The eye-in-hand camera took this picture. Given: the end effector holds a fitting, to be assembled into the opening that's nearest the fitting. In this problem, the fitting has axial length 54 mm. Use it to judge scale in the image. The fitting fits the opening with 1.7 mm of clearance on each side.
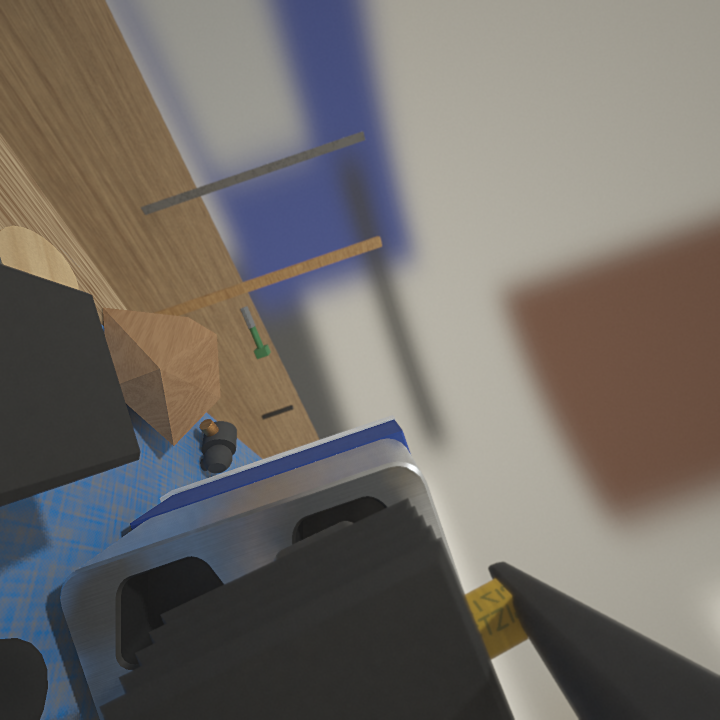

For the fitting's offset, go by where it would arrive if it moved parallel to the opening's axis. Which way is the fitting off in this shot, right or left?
It's off to the left.
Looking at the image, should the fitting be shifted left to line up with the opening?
No
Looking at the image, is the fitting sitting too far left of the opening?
Yes
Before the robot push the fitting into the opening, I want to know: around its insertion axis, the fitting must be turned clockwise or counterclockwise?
Clockwise
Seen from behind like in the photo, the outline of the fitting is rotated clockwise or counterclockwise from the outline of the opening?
counterclockwise
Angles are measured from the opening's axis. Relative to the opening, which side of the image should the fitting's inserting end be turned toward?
Right
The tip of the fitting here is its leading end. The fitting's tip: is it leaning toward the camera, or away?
away
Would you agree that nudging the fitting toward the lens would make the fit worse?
No
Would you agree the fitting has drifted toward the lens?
No
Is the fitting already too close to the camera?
No
